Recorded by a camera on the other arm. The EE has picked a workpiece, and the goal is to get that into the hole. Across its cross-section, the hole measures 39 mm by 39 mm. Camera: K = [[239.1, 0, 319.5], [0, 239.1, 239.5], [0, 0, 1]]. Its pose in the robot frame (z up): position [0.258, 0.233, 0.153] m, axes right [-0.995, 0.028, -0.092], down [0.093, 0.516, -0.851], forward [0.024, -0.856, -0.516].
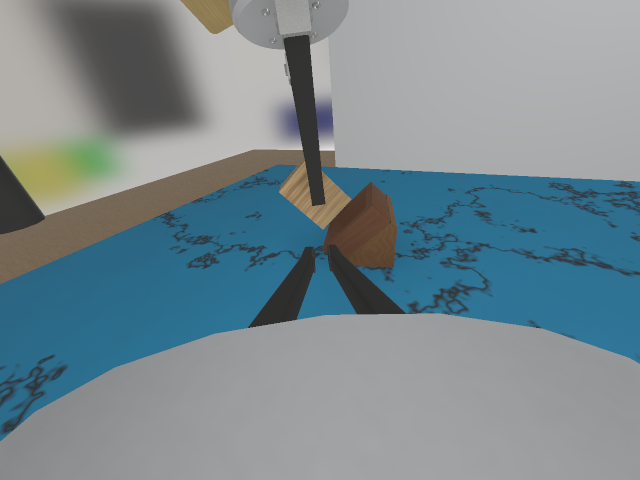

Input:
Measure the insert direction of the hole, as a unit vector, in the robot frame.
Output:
[-0.69, 0.14, -0.71]
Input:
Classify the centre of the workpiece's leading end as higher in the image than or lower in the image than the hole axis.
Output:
lower
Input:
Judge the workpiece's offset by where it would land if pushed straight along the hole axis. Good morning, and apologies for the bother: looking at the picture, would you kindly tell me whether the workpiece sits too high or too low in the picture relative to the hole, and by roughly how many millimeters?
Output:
Too low, by 4.7 mm
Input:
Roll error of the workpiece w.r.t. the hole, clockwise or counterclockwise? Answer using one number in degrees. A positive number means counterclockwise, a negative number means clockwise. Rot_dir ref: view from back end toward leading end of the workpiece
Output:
19.9
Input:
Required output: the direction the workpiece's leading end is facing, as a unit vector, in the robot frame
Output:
[-0.66, 0.06, -0.75]
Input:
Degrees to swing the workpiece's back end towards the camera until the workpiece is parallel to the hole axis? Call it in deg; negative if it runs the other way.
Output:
-5.0
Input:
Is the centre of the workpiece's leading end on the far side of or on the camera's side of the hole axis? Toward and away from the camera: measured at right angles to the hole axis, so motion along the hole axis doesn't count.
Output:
far side
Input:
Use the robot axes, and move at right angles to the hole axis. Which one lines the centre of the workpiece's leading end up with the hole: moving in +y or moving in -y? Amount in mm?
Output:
Hard to tell from this view: probably between 8.0 mm +y and 18.0 mm +y. A closer look or another angle would help.
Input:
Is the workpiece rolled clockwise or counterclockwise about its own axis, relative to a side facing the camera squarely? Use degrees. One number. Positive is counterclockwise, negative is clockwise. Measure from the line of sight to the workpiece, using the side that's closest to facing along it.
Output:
-3.1
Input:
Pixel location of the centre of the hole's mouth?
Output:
(347, 214)
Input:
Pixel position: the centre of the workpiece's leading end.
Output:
(333, 210)
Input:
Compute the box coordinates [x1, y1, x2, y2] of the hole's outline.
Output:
[327, 188, 366, 242]
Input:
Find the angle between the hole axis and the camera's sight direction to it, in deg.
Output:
75.6 deg
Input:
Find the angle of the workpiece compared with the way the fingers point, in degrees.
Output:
39.9 deg
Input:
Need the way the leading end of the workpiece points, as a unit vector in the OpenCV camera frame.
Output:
[0.73, 0.61, 0.32]
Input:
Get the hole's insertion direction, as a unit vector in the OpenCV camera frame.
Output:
[0.76, 0.61, 0.23]
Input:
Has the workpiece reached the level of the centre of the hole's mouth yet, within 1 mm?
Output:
no
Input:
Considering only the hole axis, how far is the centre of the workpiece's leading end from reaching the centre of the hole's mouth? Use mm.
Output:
7.0 mm
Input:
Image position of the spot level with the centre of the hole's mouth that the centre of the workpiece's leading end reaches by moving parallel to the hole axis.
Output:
(340, 215)
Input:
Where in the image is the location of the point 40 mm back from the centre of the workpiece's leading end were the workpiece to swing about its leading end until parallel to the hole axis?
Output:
(296, 178)
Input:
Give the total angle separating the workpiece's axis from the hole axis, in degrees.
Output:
5.1 deg
